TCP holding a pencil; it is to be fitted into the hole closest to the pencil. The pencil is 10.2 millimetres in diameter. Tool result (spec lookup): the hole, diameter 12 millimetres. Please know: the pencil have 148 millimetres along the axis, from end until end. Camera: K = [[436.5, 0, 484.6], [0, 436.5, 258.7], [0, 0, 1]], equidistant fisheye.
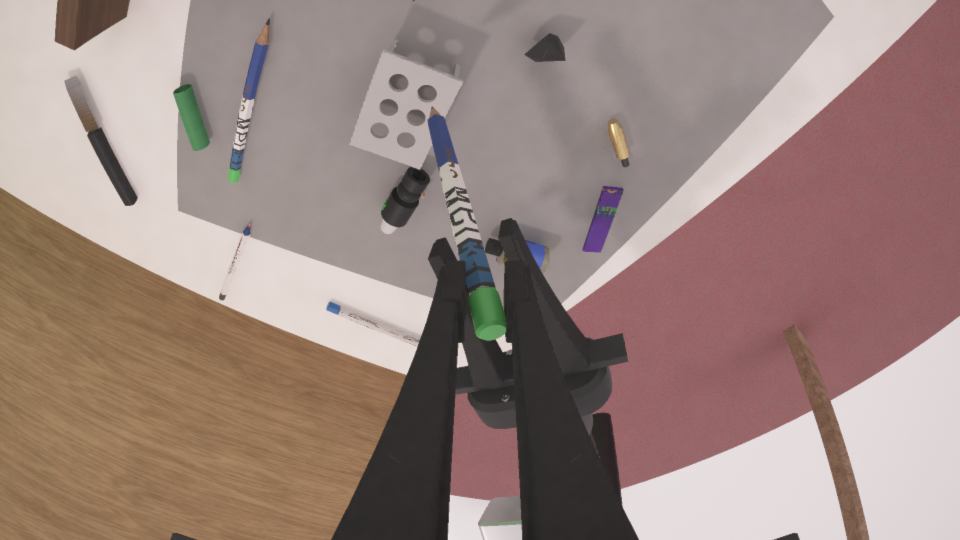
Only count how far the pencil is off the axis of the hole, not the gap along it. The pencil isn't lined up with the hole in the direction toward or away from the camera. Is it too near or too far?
Too near

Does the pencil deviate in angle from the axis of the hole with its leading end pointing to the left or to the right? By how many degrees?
left, 12°

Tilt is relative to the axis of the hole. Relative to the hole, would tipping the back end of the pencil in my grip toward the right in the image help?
No

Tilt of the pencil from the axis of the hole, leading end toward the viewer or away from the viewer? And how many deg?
away, 4°

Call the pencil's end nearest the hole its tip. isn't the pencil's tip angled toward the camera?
no
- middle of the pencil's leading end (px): [432, 107]
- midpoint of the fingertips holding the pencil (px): [485, 281]
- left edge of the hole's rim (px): [417, 91]
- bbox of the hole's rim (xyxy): [416, 84, 436, 102]
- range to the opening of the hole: 26.5 cm
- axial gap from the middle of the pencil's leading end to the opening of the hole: 21.0 mm
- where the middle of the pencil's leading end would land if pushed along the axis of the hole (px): [435, 91]
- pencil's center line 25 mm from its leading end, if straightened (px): [427, 129]
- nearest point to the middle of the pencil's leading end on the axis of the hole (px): [422, 109]
